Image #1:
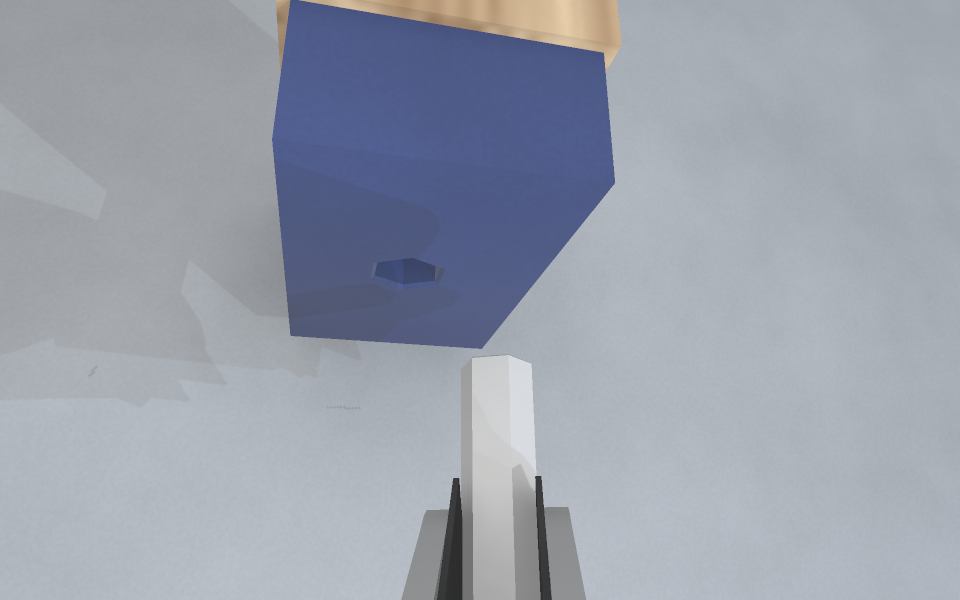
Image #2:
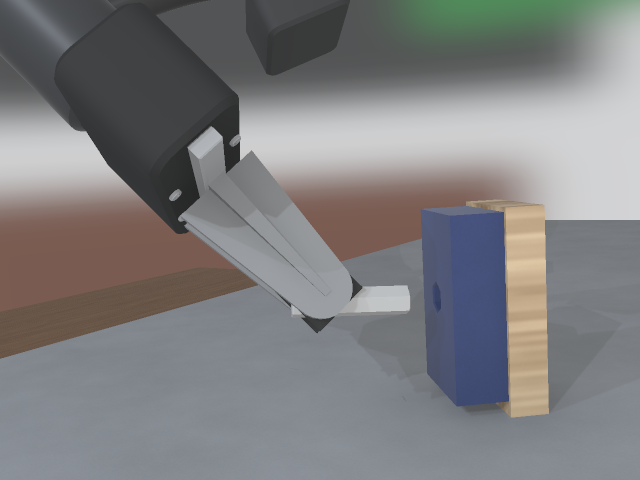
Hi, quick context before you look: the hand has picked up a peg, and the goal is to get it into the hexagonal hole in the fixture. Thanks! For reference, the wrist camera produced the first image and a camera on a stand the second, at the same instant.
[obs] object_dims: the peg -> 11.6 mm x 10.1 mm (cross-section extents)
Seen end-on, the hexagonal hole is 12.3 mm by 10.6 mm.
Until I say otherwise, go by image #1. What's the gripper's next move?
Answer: Tilt the peg's back end 2.7° further from the camera, pivoting on its tip. Twist it 5.0° anticlockwise, as seen from its back end. Move the peg 15 mm to the left. Then guide it straight in.
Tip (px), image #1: (495, 364)
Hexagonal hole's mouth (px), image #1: (407, 274)
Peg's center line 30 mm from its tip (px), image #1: (500, 563)
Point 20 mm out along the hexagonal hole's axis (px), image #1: (402, 389)
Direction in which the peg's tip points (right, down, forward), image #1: [-0.01, -0.91, 0.41]
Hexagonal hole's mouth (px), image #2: (436, 297)
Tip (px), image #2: (407, 299)
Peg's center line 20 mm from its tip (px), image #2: (356, 301)
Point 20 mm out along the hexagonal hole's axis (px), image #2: (389, 301)
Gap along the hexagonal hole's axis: 16 mm
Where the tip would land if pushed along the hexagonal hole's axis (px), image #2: (446, 296)
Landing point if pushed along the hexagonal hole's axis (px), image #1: (494, 275)
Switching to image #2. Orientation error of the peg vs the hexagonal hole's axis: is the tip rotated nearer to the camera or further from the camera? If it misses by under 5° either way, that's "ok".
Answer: ok
